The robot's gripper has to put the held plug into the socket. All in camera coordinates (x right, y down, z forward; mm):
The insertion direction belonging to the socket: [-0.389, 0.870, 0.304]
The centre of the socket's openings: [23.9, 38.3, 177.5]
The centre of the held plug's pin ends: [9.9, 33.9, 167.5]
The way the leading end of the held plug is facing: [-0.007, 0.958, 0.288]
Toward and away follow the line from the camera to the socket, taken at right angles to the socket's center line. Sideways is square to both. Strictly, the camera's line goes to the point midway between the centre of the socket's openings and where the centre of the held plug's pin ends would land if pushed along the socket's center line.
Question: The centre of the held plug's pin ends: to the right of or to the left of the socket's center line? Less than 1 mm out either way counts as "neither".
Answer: left
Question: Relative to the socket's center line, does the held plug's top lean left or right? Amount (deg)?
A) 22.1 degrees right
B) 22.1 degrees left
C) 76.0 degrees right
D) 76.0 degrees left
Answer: B
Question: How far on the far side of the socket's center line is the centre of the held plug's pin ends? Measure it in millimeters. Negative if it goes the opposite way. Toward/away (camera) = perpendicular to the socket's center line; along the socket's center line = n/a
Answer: -13
